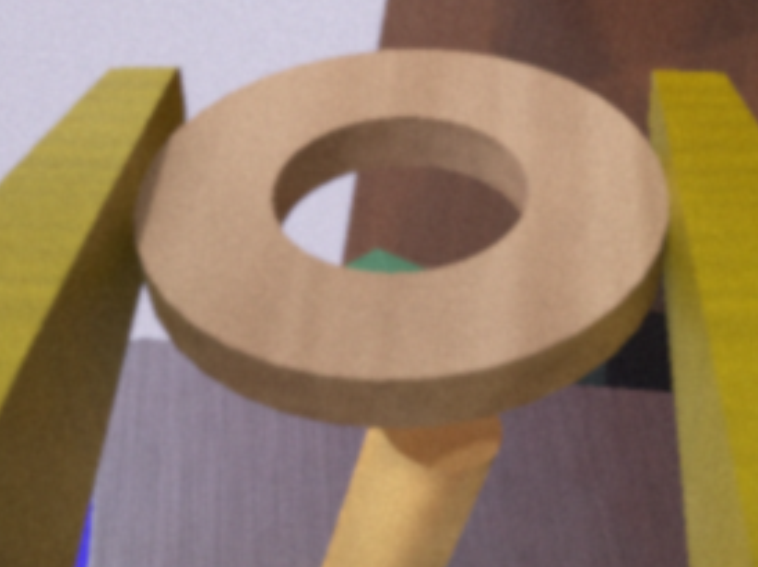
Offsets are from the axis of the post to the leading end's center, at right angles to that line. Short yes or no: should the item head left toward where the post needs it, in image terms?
No
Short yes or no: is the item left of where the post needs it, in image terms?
Yes
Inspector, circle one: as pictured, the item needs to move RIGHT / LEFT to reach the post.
Right
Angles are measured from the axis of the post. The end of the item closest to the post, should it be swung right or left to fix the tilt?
It should be swung left.
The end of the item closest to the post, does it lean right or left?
It leans right.
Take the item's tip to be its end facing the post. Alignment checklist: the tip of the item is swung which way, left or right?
right
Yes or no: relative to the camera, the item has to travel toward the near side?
No
